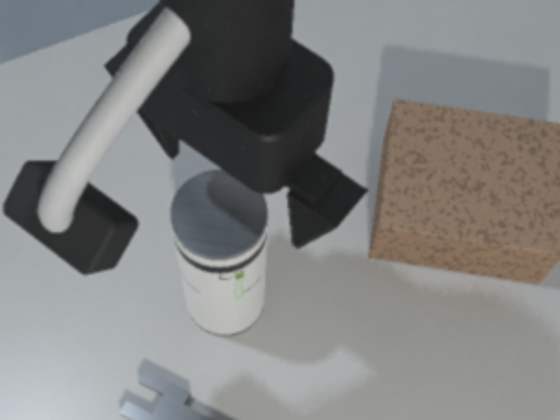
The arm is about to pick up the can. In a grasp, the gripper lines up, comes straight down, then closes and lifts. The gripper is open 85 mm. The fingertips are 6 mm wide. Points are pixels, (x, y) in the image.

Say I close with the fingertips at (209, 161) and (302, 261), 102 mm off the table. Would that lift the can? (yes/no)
no
